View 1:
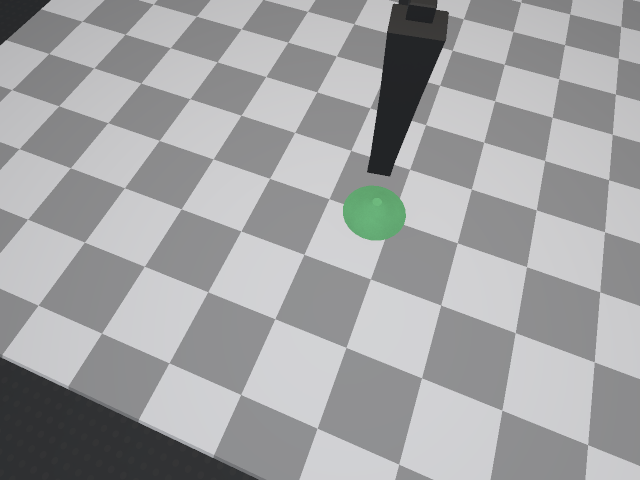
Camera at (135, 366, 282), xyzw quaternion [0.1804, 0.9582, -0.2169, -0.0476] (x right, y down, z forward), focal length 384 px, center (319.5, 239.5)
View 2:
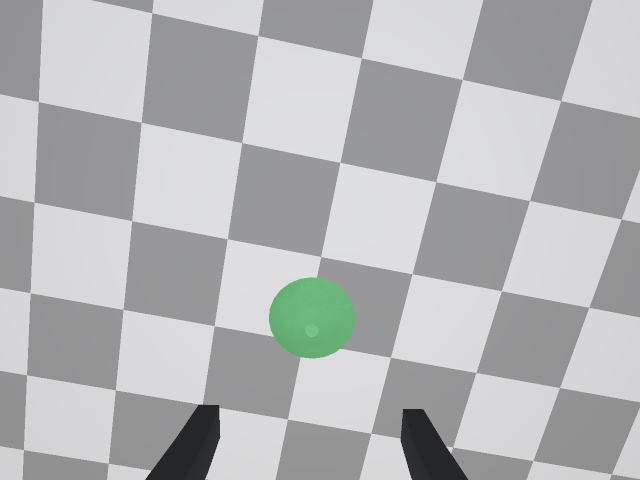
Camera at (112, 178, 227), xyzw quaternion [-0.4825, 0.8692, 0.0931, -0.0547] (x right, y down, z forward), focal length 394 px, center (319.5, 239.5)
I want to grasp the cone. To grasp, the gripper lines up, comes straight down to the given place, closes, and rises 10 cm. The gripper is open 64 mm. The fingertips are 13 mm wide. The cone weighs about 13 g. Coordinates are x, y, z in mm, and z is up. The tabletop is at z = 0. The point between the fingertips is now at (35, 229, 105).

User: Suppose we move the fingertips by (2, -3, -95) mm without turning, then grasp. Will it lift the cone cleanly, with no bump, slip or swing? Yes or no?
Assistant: No

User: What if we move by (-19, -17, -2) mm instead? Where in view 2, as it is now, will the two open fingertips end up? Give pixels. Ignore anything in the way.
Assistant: (289, 437) and (466, 440)

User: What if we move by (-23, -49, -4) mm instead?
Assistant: (372, 399) and (550, 402)

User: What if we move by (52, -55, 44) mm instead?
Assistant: (243, 248) and (558, 256)

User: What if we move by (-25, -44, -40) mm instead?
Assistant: (354, 358) and (496, 361)
